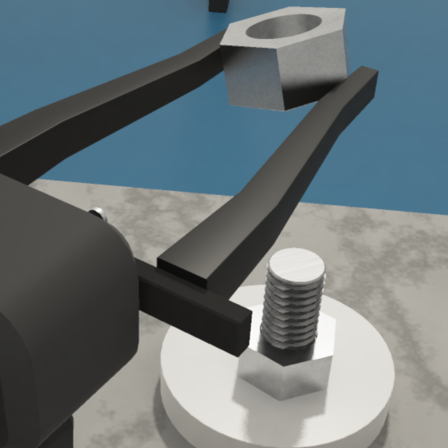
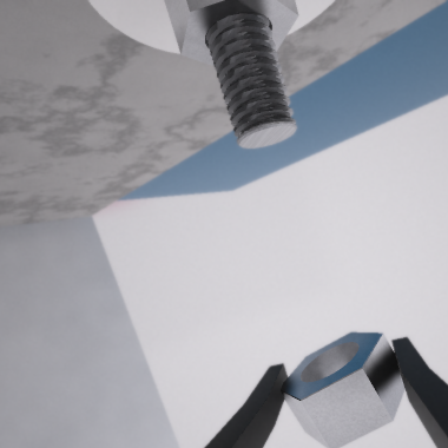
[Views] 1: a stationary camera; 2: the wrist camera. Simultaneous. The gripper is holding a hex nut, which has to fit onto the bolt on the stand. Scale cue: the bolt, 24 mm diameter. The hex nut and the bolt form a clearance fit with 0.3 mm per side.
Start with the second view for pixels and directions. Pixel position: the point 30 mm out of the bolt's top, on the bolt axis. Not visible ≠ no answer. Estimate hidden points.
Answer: (289, 216)

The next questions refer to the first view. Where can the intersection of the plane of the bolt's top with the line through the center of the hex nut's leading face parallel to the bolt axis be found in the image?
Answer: (270, 283)

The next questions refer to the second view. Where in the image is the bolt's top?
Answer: (267, 137)

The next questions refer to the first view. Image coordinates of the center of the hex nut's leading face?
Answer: (291, 86)

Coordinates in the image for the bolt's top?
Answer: (297, 264)

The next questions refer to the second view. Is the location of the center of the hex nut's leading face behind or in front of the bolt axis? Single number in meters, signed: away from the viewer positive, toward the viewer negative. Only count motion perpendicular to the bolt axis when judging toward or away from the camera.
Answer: -0.017

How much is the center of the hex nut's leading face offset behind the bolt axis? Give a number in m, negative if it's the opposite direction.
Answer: -0.017

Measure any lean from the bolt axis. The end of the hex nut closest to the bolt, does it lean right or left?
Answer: It leans left.

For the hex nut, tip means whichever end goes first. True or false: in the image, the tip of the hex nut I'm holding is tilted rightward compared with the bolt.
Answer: False

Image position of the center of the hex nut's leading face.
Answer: (329, 361)

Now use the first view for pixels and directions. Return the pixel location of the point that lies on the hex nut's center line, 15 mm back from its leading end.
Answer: (285, 42)

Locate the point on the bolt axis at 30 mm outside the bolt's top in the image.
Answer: (304, 202)

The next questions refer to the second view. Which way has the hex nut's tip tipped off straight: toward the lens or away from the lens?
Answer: Away from the lens, by 1.8°.

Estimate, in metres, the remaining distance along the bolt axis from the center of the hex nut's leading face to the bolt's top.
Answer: 0.085 m

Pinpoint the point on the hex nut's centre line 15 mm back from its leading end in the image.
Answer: (349, 394)

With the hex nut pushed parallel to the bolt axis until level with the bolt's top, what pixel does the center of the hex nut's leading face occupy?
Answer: (262, 123)
